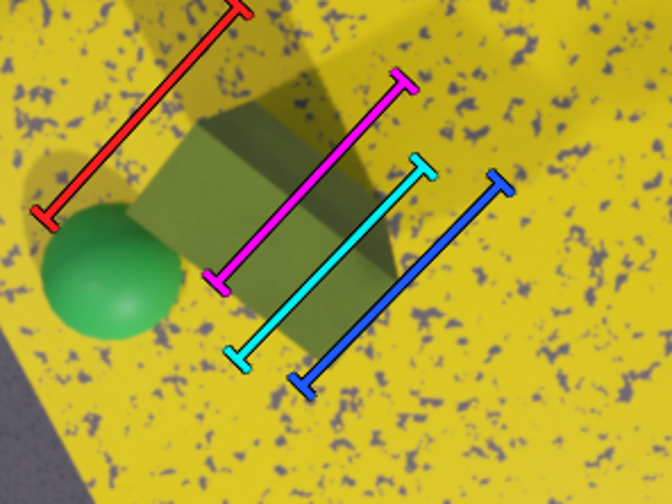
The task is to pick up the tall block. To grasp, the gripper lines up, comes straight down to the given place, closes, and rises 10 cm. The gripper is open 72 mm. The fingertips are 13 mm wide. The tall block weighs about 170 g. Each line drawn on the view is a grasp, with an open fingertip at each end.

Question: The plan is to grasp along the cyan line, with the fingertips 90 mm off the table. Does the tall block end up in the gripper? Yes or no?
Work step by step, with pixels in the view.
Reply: Open fingertips: [237, 359] and [423, 166]
Way in: clear.
The fingers overlap it by 35 mm from their tips.
Width at the pads: 25 mm
Once gripped, the pads press on it about 5° from head-on.
Weight: about 170 g
Center of mass: [283, 206], 18 mm horizontally from the middle of where it's gripped
The pads can hold that.
Answer: Yes
